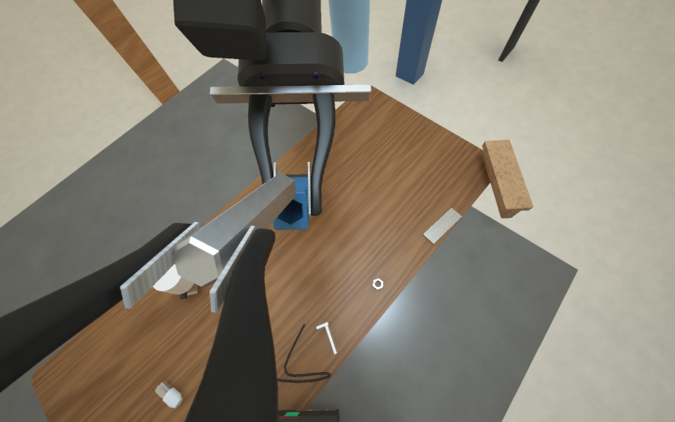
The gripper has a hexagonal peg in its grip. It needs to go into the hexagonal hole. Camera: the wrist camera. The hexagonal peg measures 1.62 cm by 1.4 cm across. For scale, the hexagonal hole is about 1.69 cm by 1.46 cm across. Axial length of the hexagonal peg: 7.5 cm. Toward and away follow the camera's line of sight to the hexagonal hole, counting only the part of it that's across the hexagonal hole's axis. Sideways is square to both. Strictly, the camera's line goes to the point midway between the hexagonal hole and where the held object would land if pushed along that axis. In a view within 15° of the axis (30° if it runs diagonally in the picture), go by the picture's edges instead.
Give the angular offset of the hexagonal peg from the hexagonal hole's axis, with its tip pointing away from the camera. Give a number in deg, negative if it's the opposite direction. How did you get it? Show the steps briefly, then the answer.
Tip at [283, 187]
50 mm back along its center line: [238, 226]
If it were straight, that would be at [262, 225]
The difference has a component of 10.7 px farther from the camera
At about 2.54 px/mm, that's 10.7 / 2.54 = 4.2 mm
Its tail end leans asin(4.2 / 50) = 5° that way, so its tip points closer to the camera
So: -5
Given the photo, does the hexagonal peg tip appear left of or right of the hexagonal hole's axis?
left
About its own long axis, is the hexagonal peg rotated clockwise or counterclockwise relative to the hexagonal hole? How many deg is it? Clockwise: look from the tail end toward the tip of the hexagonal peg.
counterclockwise, 1°
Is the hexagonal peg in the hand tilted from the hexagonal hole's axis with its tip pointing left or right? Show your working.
Tip at [283, 187]
50 mm back along its center line: [238, 226]
If it were straight, that would be at [262, 225]
The difference has a component of 21.9 px left
At about 2.92 px/mm, that's 21.9 / 2.92 = 7.5 mm
Its tail end leans asin(7.5 / 50) = 9° that way, so its tip points right
So: right
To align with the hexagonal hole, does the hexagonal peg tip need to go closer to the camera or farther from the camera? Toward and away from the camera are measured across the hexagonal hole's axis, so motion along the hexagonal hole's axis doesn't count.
farther
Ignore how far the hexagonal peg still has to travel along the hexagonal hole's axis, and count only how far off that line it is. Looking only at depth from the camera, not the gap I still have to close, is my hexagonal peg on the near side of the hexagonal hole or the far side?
It's on the near side.
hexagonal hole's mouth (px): [289, 211]
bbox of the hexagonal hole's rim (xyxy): [276, 198, 302, 224]
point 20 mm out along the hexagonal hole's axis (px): [284, 225]
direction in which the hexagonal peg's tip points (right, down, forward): [0.13, -0.36, 0.92]
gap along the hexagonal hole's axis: 9.0 mm
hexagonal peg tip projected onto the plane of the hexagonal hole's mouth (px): [285, 182]
